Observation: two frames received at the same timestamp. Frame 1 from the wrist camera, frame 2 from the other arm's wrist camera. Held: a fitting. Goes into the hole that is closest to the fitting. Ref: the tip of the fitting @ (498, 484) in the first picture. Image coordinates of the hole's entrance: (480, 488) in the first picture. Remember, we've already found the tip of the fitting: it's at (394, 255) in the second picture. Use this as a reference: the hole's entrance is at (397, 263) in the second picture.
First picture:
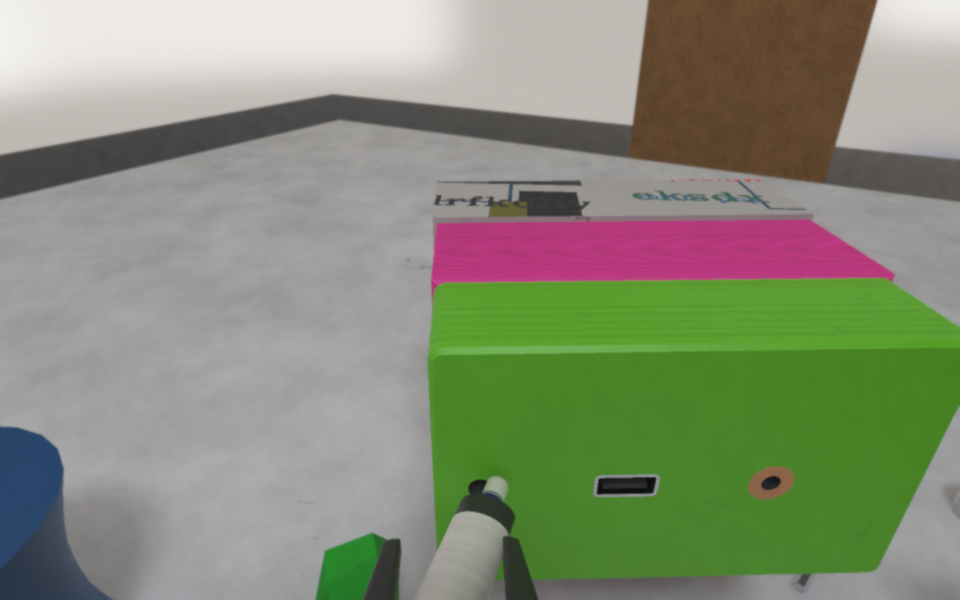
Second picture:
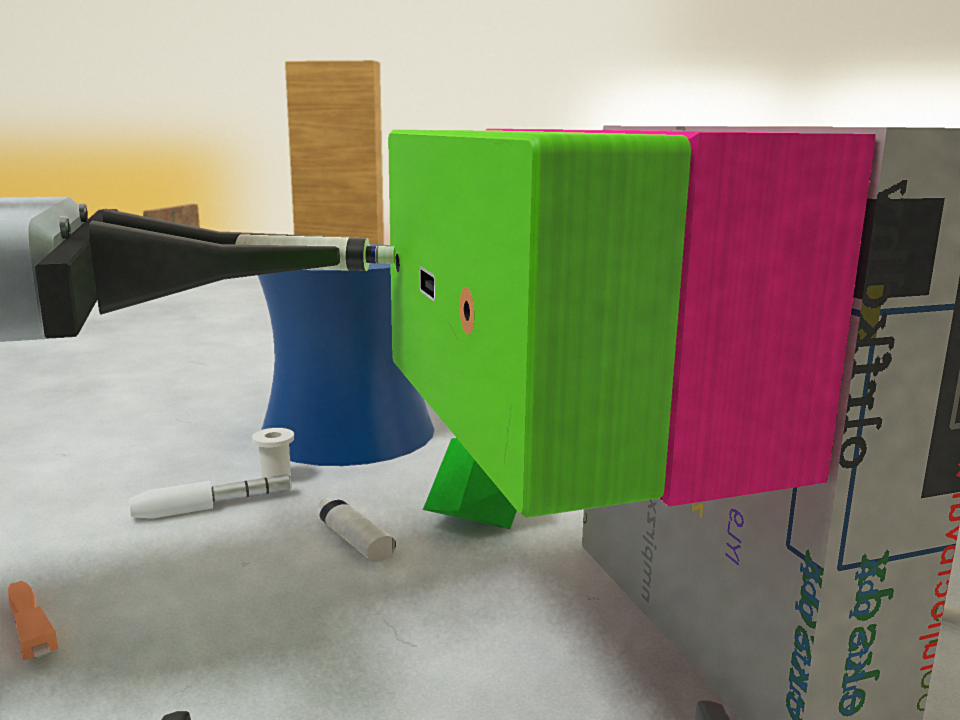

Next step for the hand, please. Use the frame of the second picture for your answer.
Swing the fitting's rear end 4° toward the bottom of the picture and 20° nearer to the camera, pivoting on its tip. Move the fitting 2 mm toward the bottom of the picture and 4 mm further from the camera. Then push it straight in.
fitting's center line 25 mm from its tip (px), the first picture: (456, 587)
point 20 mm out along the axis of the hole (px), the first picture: (483, 572)
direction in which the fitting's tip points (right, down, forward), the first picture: [0.32, -0.43, 0.84]
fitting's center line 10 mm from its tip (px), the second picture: (357, 254)
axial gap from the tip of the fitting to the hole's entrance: 2 mm
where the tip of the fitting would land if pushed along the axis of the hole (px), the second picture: (400, 255)
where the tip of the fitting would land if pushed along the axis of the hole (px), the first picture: (497, 478)

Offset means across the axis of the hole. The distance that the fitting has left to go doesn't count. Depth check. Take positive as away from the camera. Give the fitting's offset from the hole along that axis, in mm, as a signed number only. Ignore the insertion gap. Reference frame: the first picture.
-3

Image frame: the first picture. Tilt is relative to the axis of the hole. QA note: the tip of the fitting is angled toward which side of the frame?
Right

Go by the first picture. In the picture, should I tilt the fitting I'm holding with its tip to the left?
Yes
